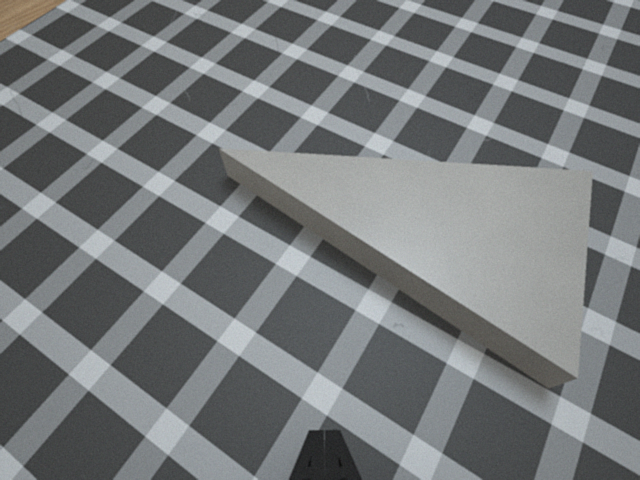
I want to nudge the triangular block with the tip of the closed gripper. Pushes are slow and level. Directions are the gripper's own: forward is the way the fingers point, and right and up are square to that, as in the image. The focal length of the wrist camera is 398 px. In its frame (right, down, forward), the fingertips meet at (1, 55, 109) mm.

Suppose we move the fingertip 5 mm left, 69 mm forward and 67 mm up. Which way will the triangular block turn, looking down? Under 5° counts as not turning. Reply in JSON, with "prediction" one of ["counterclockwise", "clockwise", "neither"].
{"prediction": "clockwise"}
